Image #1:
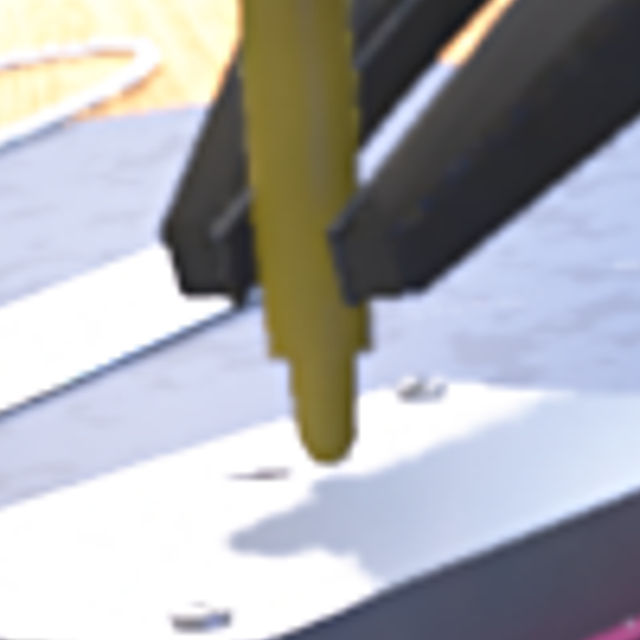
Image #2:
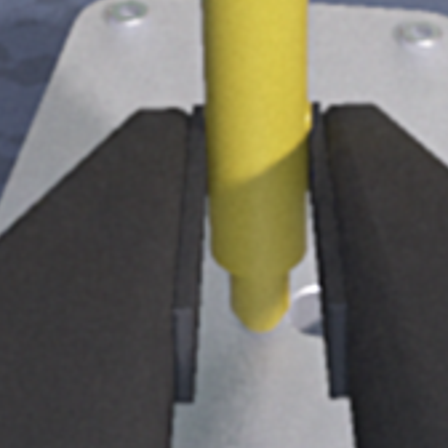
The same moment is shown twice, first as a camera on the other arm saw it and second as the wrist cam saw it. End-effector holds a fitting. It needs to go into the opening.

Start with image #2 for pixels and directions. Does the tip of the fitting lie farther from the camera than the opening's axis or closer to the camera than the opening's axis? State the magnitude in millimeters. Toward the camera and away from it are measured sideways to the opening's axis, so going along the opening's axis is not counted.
1.6 mm closer

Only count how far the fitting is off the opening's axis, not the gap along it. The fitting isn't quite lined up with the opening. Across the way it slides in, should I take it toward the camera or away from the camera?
away
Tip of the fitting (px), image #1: (330, 462)
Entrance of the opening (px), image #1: (258, 475)
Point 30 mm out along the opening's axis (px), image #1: (223, 56)
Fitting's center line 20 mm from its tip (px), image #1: (306, 183)
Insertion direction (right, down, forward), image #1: [0.08, 0.98, 0.17]
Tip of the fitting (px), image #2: (260, 319)
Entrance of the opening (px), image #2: (321, 311)
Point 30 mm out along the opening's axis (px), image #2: (322, 8)
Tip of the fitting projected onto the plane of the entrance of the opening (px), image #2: (260, 325)
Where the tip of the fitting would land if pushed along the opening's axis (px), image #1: (331, 472)

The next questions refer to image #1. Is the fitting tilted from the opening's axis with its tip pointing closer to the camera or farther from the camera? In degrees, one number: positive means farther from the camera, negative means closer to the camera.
0
